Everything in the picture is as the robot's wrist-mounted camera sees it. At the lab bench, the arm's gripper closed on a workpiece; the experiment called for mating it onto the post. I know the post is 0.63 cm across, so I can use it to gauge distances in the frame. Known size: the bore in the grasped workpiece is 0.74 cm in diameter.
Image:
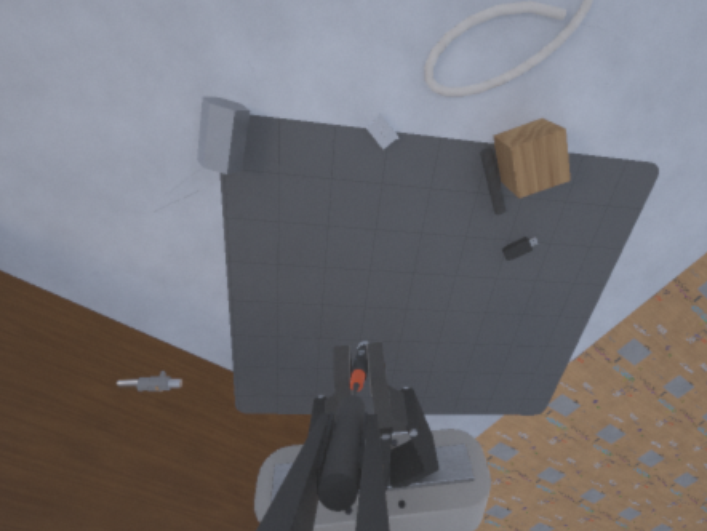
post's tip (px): (354, 392)
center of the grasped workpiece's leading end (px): (352, 407)
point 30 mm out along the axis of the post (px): (348, 422)
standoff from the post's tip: 12.5 mm
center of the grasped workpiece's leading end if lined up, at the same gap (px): (352, 403)
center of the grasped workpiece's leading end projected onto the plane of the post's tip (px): (354, 396)
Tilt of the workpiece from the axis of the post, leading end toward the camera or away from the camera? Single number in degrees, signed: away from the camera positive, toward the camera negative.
0
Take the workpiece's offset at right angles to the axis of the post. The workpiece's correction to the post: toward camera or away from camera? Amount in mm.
Toward camera, 1.4 mm.
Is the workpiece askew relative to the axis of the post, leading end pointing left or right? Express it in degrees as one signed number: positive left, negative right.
1
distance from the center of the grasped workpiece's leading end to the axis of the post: 1.4 mm
